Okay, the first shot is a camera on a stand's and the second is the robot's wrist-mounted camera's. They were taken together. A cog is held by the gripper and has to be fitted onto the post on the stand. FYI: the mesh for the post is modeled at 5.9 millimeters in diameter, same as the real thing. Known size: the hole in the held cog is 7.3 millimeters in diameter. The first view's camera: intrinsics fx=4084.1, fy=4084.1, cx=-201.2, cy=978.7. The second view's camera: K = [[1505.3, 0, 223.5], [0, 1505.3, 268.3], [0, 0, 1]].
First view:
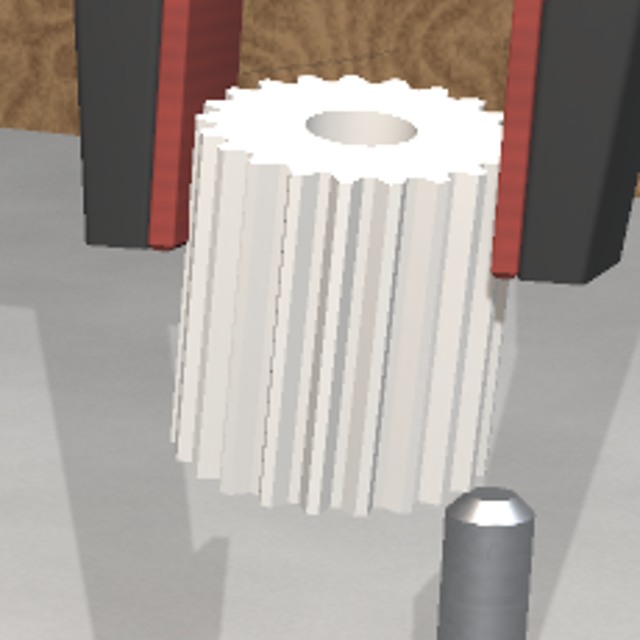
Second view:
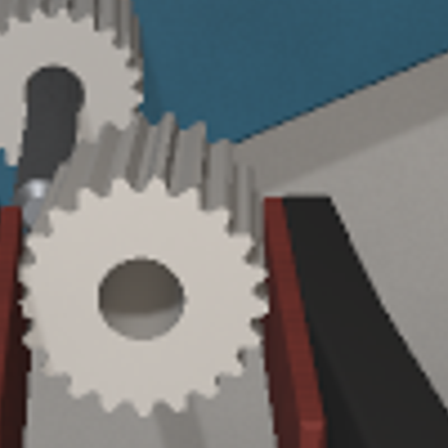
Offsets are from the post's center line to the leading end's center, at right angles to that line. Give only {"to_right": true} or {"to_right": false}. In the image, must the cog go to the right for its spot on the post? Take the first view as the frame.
{"to_right": true}

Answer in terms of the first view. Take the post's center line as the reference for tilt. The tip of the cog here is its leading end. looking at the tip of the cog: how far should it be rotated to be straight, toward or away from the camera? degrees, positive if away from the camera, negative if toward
-7°

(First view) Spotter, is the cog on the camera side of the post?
No

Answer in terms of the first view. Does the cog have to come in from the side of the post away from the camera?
Yes

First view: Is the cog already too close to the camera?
No

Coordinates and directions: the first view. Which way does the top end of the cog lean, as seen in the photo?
Right

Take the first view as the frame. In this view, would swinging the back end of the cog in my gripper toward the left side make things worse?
No

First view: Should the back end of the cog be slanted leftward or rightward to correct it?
It should be slanted leftward.
